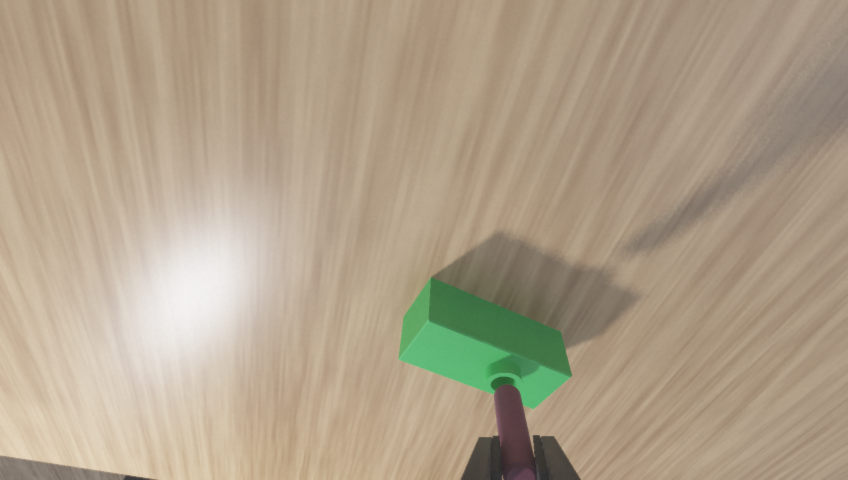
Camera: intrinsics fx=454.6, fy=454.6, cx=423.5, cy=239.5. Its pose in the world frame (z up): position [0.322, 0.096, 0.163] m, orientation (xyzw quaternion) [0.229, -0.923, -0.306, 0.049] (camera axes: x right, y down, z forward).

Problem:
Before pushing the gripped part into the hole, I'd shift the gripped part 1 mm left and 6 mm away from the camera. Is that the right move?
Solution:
No. Tilt the gripped part's back end 22° away from the camera, pivoting on its tip. Then make that move, and guide it straight in.
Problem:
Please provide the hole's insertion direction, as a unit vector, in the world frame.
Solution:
[0.00, 0.00, -1.00]
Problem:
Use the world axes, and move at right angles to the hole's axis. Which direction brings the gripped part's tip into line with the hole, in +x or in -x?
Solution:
-x
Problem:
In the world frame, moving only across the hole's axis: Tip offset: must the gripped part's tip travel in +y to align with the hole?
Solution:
yes
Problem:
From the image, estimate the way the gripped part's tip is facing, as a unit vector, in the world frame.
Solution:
[-0.20, 0.32, -0.93]
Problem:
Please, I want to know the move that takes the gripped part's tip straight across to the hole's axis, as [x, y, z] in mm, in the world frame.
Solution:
[-2.8, 5.3, 0.0]
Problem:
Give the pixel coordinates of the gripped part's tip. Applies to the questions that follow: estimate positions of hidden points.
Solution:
(507, 395)
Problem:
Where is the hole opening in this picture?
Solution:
(503, 384)
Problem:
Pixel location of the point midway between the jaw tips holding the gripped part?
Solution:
(517, 455)
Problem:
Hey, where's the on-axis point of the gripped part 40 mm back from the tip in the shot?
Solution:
(518, 461)
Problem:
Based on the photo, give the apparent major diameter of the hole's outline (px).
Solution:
26 px
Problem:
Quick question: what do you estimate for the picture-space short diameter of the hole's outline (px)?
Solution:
16 px
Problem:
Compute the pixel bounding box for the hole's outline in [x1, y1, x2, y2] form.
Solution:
[490, 376, 516, 392]
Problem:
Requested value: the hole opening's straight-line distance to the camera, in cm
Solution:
21.8 cm
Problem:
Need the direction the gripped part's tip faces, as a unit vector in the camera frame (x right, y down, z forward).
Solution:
[0.08, -0.24, 0.97]
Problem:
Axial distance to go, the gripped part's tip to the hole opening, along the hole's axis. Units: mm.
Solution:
10 mm
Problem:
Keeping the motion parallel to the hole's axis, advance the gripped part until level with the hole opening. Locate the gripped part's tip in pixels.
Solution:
(504, 376)
